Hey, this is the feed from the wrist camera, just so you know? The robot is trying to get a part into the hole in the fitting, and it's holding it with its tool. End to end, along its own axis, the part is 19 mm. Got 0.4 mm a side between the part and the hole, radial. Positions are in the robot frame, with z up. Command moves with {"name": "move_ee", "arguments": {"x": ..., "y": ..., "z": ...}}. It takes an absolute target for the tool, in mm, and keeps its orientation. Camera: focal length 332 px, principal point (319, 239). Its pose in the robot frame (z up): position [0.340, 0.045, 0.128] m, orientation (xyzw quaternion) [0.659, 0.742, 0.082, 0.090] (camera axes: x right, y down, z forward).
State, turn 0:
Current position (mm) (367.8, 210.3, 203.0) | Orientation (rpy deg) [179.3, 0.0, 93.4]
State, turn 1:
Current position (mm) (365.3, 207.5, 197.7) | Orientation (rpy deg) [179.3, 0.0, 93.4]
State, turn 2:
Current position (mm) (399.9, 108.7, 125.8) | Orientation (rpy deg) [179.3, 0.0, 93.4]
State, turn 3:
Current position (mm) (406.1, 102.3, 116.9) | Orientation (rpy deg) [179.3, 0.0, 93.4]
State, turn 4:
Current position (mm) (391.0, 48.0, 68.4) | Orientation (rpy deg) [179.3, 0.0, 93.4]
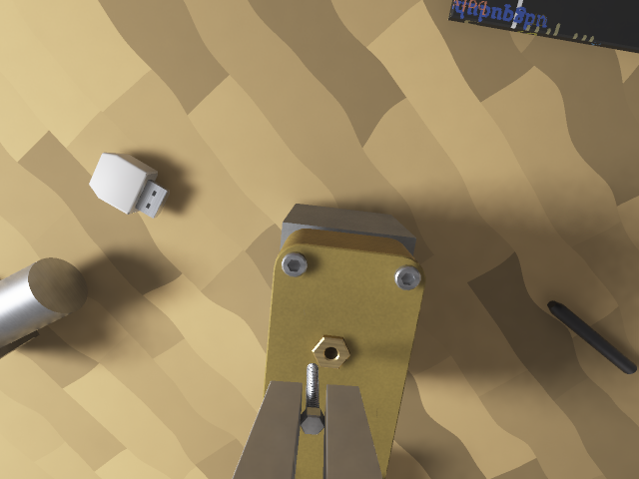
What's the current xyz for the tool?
(391.0, 48.0, 68.4)

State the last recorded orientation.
[179.3, 0.0, 93.4]

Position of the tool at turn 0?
(367.8, 210.3, 203.0)

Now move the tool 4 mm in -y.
{"name": "move_ee", "arguments": {"x": 391.0, "y": 44.0, "z": 68.4}}
